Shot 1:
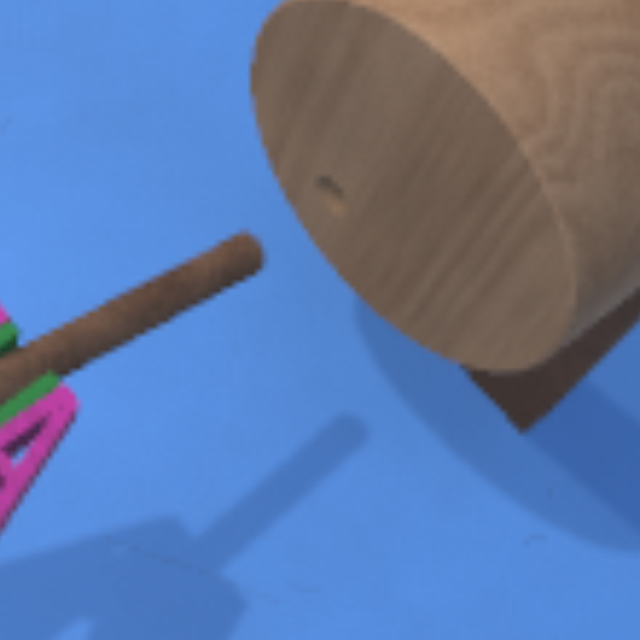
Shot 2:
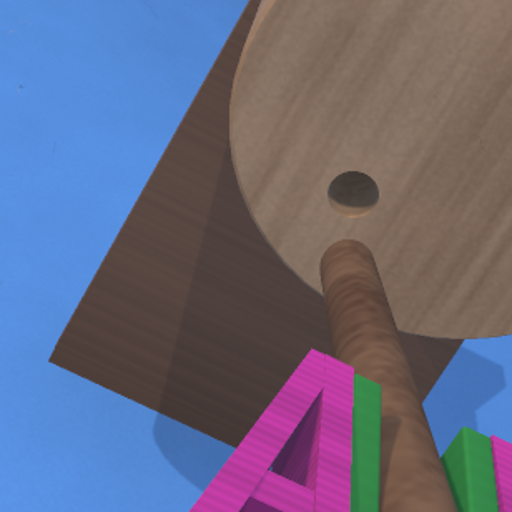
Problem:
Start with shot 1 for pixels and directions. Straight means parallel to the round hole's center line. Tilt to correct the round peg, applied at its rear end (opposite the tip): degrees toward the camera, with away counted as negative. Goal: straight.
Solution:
-16°
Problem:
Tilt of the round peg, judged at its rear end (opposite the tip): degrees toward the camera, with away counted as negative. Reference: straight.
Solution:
16°
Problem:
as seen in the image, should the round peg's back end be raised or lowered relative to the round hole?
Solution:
it should be lowered.
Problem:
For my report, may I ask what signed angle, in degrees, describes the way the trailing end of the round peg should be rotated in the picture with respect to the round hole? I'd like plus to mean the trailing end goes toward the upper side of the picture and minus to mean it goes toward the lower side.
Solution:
-6°
